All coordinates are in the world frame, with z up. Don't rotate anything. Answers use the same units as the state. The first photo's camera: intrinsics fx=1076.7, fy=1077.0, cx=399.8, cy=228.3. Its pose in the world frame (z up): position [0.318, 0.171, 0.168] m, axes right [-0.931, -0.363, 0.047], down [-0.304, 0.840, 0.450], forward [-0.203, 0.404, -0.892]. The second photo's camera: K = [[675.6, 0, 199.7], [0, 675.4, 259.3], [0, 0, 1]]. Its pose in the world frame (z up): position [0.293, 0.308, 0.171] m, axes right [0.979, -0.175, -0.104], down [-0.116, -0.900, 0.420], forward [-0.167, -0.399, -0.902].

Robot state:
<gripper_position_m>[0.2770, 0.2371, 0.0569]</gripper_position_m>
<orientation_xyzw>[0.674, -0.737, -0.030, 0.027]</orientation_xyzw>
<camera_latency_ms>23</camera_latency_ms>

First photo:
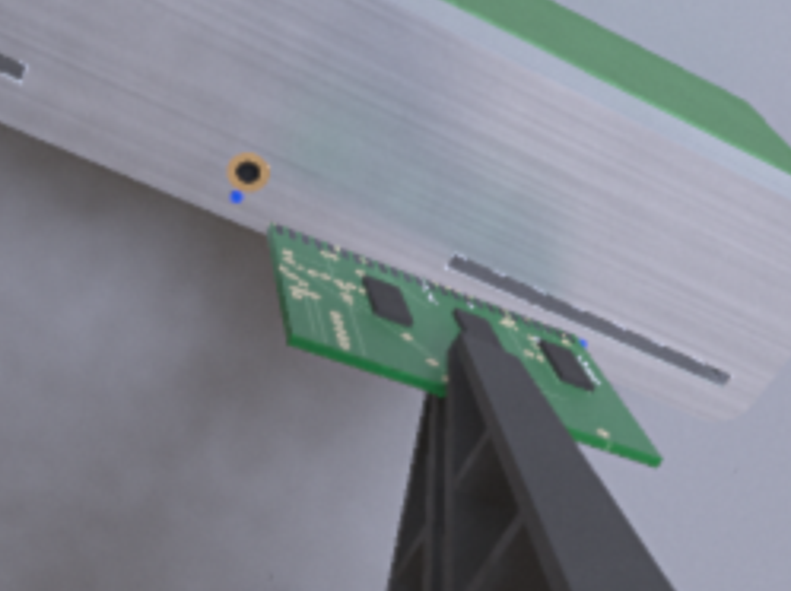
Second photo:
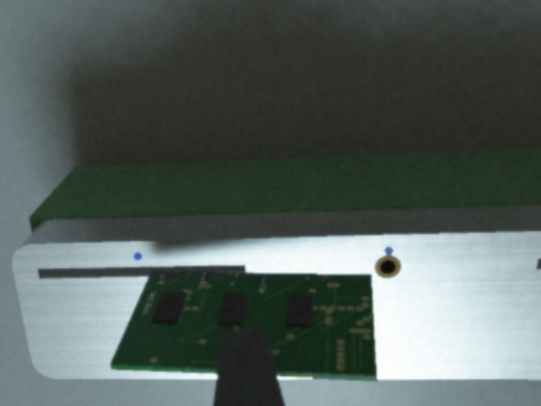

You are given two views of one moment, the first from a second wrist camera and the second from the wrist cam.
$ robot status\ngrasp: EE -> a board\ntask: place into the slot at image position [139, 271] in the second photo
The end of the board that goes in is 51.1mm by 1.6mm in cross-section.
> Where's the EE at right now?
[0.2770, 0.2371, 0.0569]

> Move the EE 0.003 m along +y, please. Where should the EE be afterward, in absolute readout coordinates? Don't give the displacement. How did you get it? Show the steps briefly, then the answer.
Now at [0.2770, 0.2371, 0.0569]
Move by [0.0000, 0.0030, 0.0000]
x: 0.2770 + 0.0000 = 0.2770
y: 0.2371 + 0.0030 = 0.2401
z: 0.0569 + 0.0000 = 0.0569
Final answer: [0.2770, 0.2401, 0.0569]

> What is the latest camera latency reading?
23 ms
